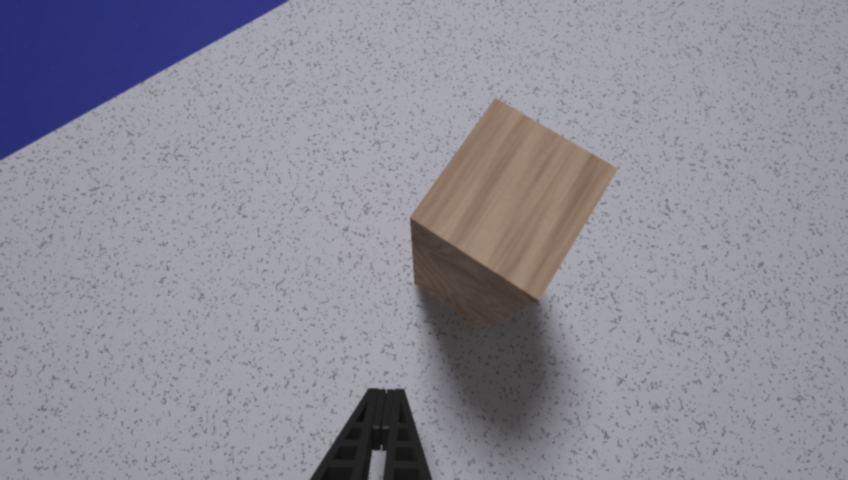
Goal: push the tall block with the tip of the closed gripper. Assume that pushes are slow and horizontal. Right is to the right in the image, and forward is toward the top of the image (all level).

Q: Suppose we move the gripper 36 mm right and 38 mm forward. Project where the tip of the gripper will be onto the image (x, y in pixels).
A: (497, 279)

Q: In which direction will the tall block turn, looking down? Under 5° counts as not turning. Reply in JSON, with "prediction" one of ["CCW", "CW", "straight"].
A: {"prediction": "CCW"}
